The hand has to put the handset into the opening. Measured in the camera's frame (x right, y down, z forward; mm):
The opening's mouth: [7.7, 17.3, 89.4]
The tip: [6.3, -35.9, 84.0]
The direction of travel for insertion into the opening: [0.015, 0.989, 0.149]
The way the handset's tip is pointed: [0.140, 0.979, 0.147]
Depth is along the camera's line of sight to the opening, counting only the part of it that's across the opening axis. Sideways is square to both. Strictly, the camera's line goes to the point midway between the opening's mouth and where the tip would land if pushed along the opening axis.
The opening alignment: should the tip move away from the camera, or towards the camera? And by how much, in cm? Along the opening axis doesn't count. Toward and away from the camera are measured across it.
towards, 0.25 cm
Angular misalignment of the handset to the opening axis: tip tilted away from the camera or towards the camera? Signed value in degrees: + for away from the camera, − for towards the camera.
0.6
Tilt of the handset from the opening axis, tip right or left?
right
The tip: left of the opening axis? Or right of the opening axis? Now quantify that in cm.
left, 0.08 cm
